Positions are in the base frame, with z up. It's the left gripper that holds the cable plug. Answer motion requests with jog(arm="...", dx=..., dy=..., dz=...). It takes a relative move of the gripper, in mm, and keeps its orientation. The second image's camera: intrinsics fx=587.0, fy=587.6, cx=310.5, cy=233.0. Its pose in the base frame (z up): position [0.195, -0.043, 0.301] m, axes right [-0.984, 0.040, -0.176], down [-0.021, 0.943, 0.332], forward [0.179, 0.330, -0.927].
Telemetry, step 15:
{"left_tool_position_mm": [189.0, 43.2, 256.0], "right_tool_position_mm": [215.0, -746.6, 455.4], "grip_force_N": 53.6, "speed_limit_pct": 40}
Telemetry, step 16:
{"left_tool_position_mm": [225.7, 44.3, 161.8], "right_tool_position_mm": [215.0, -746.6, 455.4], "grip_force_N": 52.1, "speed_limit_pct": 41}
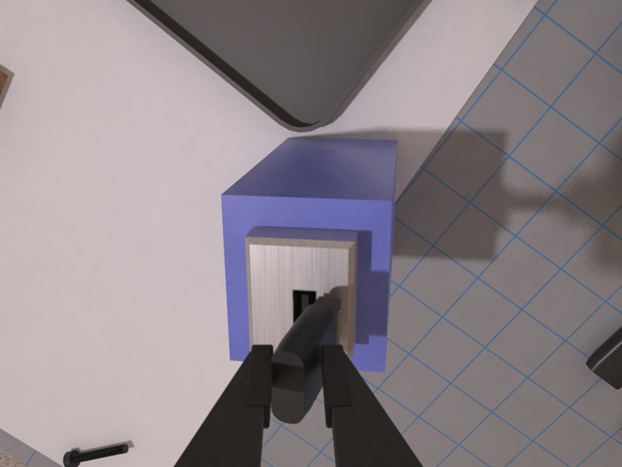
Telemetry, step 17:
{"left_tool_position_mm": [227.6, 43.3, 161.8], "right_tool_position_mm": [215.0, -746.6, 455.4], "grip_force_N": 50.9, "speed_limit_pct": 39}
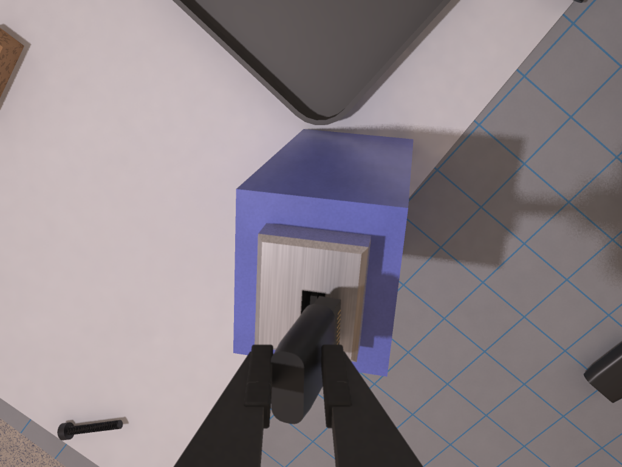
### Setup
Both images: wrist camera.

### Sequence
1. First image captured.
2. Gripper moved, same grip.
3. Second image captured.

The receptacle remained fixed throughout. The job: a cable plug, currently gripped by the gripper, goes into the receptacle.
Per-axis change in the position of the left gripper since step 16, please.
[1.9, -1.0, 0.0]
